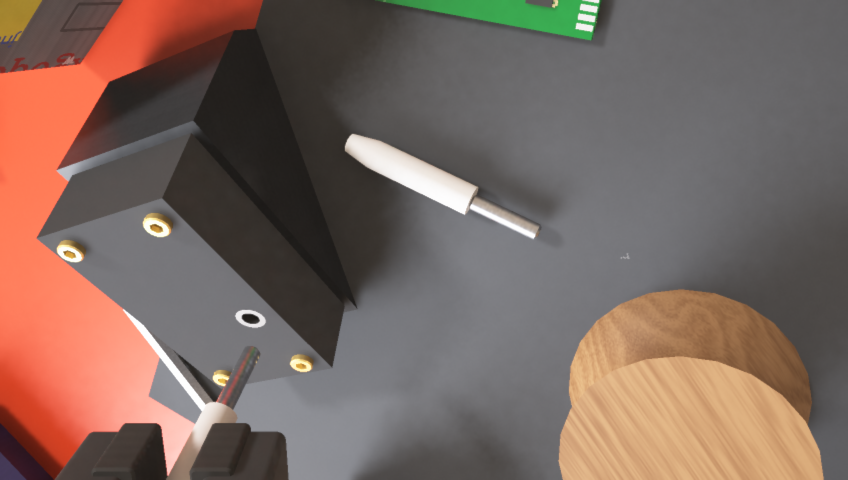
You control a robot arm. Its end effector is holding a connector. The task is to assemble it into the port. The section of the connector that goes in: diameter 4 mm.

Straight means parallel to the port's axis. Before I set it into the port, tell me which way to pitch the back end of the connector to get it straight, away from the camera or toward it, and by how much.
Away from the camera by 5°

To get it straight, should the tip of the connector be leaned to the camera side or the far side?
Lean it 5° to the camera side.

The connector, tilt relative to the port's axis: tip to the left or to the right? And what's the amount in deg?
Right, 9°

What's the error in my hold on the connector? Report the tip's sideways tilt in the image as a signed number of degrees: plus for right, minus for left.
9°

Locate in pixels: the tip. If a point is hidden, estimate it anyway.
(253, 350)

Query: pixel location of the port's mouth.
(250, 318)

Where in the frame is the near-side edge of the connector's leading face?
(254, 346)

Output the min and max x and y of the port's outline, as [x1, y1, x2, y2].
[241, 313, 259, 324]

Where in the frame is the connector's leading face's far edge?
(252, 353)

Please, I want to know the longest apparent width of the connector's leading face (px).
12 px

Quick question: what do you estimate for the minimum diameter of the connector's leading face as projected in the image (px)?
7 px

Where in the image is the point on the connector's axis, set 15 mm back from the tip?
(226, 402)

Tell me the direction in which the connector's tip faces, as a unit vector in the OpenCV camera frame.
[0.21, -0.64, 0.74]

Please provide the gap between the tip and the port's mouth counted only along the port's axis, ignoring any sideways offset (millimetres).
8.2 mm

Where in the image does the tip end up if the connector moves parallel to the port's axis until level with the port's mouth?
(261, 320)

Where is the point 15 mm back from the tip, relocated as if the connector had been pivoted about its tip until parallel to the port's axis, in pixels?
(236, 408)
